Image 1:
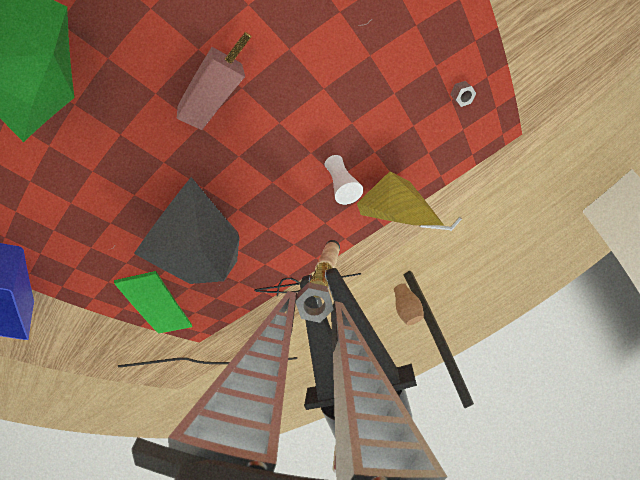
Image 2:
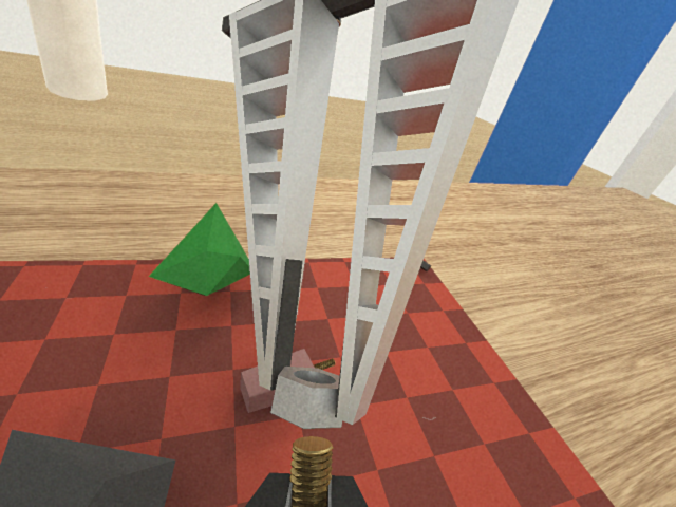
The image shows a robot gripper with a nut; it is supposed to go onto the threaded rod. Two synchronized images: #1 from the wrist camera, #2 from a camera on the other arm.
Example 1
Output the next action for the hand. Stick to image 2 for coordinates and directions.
Swing the nut's tail end 7° left and 4° to the far side, pivoting on its leading end. Shift the nut 1.9 mm right and 2.8 mm to the far side. Then push it straight on.
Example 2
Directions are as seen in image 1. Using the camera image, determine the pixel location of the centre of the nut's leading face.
[314, 299]
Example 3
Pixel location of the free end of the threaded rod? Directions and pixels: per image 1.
[317, 288]
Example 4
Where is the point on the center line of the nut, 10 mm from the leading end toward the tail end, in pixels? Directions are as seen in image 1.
[314, 305]
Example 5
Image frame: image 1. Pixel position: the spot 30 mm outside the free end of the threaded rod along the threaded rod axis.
[310, 307]
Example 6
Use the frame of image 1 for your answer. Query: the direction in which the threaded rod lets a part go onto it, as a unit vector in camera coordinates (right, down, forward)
[0.11, -0.19, 0.98]
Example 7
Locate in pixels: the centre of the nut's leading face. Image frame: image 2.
[307, 413]
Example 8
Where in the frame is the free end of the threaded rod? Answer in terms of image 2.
[312, 443]
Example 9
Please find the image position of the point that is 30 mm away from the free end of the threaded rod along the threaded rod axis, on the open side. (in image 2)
[318, 336]
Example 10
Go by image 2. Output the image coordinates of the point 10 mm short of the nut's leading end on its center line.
[314, 377]
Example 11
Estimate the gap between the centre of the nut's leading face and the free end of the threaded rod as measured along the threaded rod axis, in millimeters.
8.8 mm
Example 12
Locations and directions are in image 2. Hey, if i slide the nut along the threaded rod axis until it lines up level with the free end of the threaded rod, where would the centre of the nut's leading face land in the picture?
[305, 447]
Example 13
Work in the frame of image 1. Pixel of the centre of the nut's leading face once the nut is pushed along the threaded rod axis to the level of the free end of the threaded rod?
[316, 293]
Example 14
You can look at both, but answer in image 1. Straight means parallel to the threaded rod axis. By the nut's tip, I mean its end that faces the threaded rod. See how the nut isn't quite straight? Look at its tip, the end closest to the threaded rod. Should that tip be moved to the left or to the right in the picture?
Right
